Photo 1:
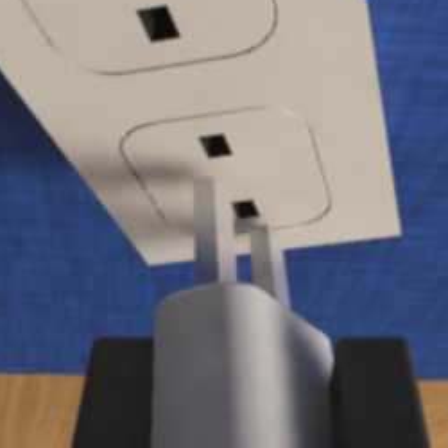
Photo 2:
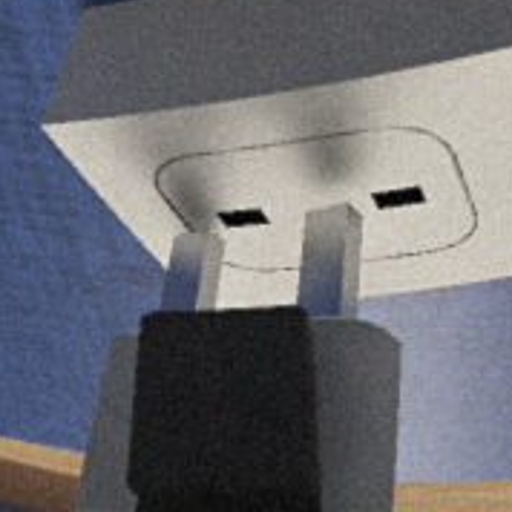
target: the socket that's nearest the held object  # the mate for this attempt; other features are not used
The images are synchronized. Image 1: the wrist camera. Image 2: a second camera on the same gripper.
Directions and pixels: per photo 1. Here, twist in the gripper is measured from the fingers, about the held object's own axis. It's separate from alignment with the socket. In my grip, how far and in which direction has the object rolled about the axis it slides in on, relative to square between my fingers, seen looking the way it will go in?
25° counterclockwise
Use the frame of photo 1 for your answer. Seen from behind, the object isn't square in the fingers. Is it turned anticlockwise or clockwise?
anticlockwise
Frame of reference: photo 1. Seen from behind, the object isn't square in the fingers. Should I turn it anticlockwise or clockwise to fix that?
clockwise
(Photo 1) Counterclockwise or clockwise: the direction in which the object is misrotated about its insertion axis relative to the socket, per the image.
counterclockwise
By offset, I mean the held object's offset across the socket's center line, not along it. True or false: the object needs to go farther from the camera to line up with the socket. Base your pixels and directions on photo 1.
False
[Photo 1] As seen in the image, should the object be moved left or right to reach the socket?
Left
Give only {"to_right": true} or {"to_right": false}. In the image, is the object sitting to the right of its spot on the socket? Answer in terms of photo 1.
{"to_right": true}
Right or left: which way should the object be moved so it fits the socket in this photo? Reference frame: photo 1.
left
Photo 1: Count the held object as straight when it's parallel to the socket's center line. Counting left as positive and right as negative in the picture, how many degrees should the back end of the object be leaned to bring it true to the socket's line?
5°
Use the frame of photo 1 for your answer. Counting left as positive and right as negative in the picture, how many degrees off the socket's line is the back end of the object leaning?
-5°
